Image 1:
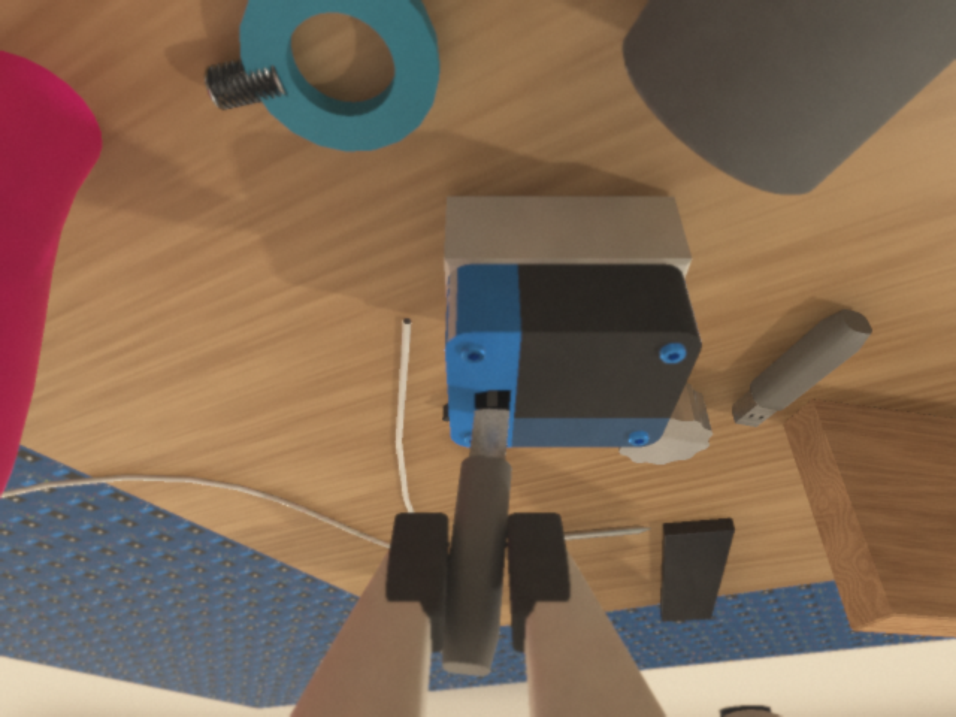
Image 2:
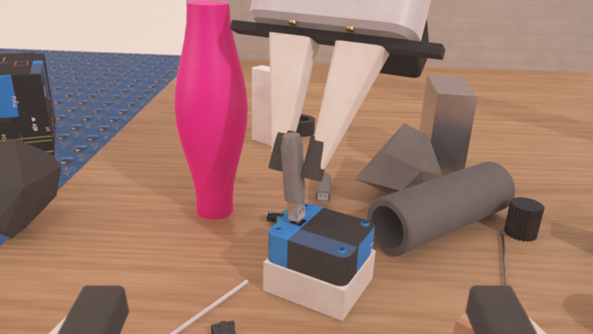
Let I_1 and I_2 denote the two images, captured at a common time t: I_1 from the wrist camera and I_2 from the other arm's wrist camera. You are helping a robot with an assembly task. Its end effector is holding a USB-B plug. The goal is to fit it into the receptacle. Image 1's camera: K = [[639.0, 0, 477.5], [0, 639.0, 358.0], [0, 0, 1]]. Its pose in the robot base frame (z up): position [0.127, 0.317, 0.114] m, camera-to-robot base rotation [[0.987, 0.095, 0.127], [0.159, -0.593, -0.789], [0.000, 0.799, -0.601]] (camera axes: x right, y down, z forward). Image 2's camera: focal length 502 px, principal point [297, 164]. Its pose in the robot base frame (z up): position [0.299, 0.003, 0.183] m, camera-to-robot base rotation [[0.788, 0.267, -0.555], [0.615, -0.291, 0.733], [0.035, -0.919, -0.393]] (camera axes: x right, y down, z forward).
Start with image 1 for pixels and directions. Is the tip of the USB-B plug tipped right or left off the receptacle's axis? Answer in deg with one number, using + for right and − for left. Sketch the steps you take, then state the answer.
Tip at [491, 418]
30 mm back along its center line: [477, 556]
If it were straight, that would be at [493, 556]
The difference has a component of 16.4 px left
At about 5.4 px/mm, that's 16.4 / 5.4 = 3.0 mm
Its rear end leans asin(3.0 / 30) = 6° that way, so its tip points right
=> 6
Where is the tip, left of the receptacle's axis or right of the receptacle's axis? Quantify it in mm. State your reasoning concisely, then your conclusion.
Tip at [491, 418], receptacle at [492, 401]
Gap along the axis ≈ 3.1 mm
Pushed straight in, it lands at [491, 406]
Its miss has a component of 0.8 px left
Scale that way ≈ 4.65 px/mm
Offset = 0.8 / 4.65 = 0.2 mm
=> 0.2 mm left
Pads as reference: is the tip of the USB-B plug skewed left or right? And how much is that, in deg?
6° right
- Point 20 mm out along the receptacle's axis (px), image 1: [493, 487]
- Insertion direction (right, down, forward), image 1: [0.00, -0.80, 0.60]
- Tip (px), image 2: [296, 218]
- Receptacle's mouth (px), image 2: [297, 221]
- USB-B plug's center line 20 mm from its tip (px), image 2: [294, 185]
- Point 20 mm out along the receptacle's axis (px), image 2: [299, 190]
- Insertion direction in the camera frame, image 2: [-0.03, 0.92, 0.39]
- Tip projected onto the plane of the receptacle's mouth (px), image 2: [296, 222]
